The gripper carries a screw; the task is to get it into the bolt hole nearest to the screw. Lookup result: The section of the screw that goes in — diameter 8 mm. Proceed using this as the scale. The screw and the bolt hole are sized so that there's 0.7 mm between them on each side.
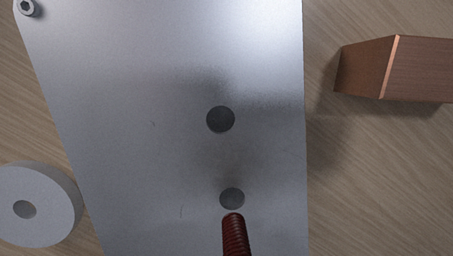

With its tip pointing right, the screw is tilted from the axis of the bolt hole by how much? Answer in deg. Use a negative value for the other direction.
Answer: -1.4
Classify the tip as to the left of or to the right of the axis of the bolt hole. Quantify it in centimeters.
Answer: 0.0 cm
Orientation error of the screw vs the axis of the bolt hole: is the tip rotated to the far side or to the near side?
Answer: near side
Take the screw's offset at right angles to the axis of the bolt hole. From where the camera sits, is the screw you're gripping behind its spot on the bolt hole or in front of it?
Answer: Behind
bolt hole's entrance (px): [232, 199]
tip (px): [233, 220]
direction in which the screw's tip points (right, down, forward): [-0.06, -0.34, 0.94]
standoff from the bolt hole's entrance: 0.7 cm
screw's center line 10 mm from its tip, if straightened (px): [235, 246]
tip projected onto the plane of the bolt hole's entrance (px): [231, 207]
